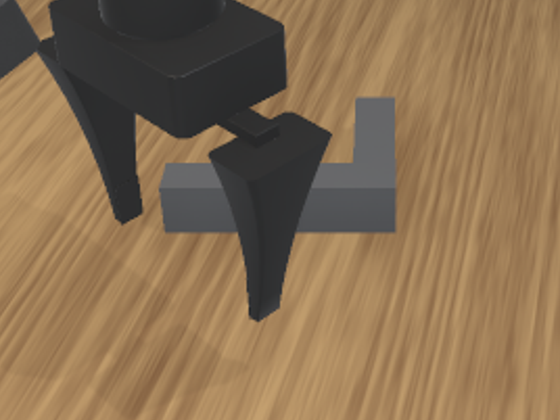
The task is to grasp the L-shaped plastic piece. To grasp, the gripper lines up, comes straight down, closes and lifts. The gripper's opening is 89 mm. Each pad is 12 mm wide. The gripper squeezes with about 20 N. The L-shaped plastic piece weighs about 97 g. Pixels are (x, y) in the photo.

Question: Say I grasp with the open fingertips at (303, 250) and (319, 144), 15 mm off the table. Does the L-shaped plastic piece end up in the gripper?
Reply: Yes
